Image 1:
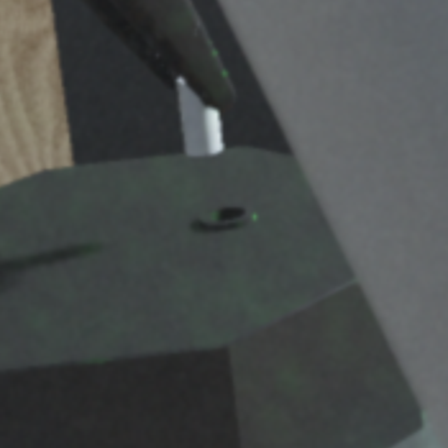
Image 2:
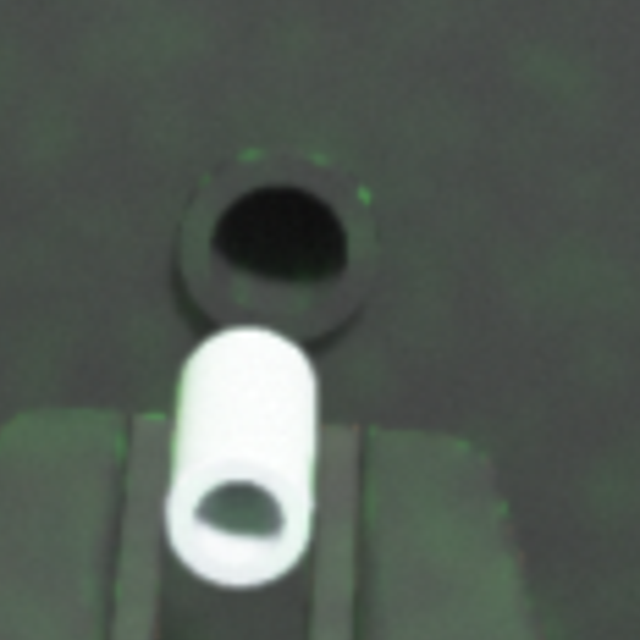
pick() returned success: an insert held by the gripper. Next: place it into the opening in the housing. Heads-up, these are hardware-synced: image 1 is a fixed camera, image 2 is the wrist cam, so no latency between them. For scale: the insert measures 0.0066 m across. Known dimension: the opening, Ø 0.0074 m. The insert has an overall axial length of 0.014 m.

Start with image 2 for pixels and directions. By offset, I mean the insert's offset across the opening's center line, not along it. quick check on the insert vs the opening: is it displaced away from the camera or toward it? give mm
away from the camera, 2.6 mm
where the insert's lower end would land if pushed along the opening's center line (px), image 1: (211, 216)
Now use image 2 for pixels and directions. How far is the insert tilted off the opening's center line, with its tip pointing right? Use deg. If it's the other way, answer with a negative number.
0
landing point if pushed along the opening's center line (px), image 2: (254, 294)
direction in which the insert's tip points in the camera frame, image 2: [-0.01, -0.31, 0.95]
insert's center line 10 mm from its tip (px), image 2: (241, 481)
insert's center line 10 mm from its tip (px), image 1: (197, 99)
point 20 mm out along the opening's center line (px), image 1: (214, 113)
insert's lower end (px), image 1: (203, 150)
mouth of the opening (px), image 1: (226, 213)
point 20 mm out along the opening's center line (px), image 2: (271, 403)
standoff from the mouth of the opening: 13.1 mm
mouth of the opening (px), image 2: (279, 249)
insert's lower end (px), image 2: (247, 393)
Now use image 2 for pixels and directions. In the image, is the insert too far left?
Yes
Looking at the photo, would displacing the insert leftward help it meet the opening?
No
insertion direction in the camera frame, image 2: [-0.01, -0.31, 0.95]
